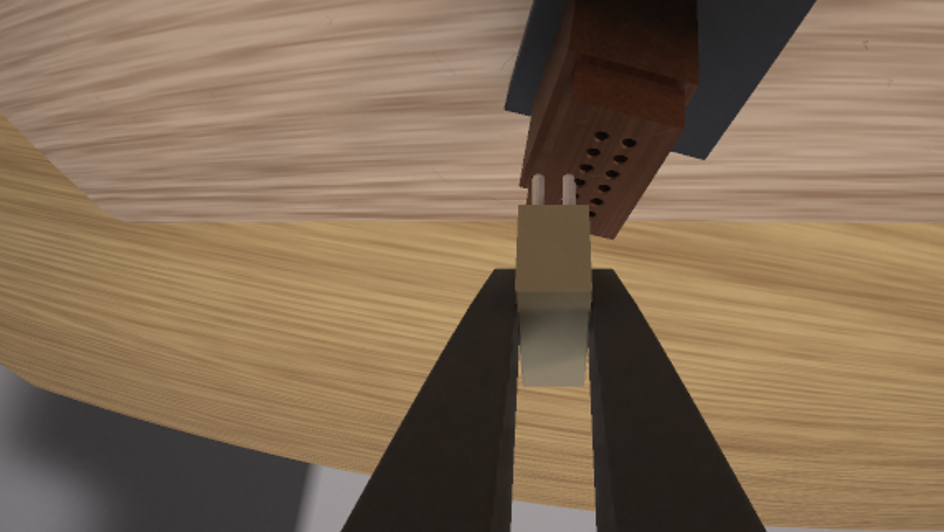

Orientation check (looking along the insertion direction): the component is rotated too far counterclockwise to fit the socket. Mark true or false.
True
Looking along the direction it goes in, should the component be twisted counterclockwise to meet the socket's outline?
No.
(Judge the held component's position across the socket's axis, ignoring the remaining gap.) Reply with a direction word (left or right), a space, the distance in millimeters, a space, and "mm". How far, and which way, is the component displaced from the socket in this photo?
left 6.7 mm
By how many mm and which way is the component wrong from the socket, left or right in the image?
6.7 mm left
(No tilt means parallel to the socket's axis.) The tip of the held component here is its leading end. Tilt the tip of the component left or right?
Right
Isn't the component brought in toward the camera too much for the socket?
No
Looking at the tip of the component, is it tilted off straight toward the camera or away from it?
Away
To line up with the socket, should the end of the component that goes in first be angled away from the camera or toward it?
toward
